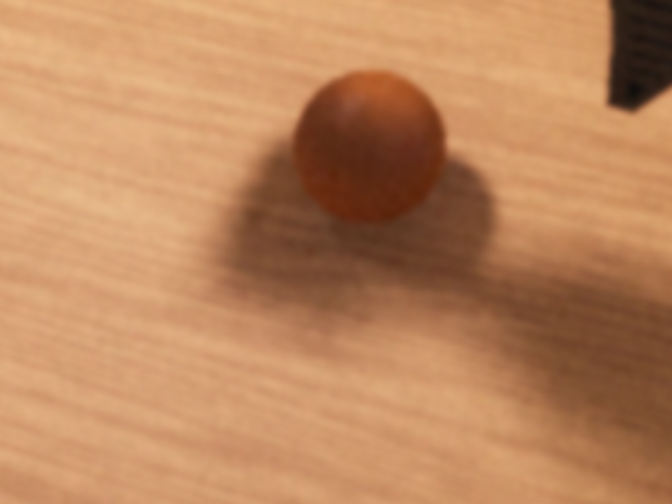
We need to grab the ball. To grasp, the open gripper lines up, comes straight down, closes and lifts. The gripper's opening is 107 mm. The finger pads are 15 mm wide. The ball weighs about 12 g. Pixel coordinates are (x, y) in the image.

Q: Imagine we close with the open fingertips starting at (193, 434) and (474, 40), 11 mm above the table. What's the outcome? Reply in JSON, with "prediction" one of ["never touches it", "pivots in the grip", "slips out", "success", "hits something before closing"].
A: {"prediction": "success"}
